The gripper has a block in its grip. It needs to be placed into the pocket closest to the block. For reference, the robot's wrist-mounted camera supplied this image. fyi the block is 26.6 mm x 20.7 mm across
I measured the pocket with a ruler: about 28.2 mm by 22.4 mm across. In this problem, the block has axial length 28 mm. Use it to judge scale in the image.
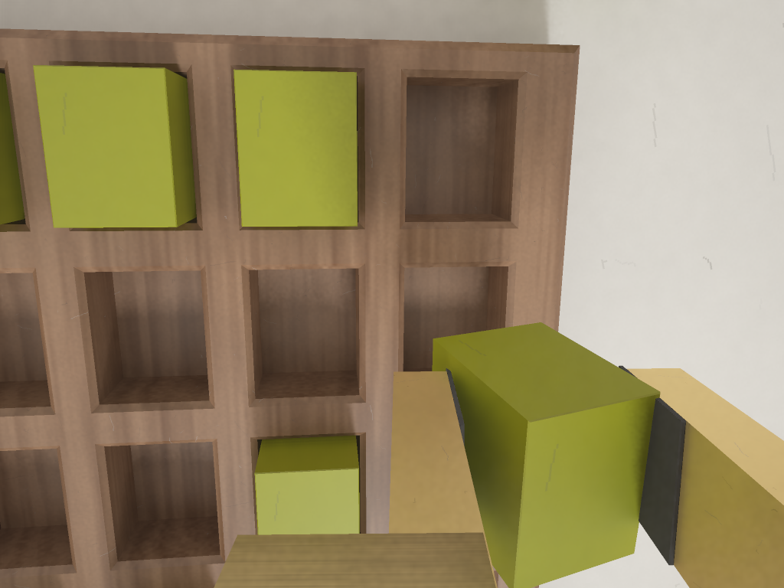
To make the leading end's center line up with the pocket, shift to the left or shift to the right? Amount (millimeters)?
right, 0.2 mm
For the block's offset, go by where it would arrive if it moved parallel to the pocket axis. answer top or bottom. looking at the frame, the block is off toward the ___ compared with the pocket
bottom
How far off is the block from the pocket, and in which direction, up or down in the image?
4.5 mm down
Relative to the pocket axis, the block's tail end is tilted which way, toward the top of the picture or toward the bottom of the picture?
down
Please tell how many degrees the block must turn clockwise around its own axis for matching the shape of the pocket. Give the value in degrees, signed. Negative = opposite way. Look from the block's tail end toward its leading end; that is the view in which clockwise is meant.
+1
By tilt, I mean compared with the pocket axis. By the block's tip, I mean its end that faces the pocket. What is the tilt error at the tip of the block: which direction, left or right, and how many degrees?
Left, 15°
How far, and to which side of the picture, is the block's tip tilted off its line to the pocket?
15° to the left
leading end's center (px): [484, 400]
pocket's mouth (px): [456, 332]
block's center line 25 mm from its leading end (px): [574, 483]
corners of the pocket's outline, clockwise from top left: [405, 268], [510, 267], [503, 392], [403, 395]
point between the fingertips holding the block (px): [532, 425]
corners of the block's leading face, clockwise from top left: [432, 338], [540, 321], [528, 453], [428, 477]
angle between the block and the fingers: 23°
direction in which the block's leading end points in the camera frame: [-0.36, -0.29, 0.88]
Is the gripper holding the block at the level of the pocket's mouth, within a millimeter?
no
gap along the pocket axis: 25.1 mm
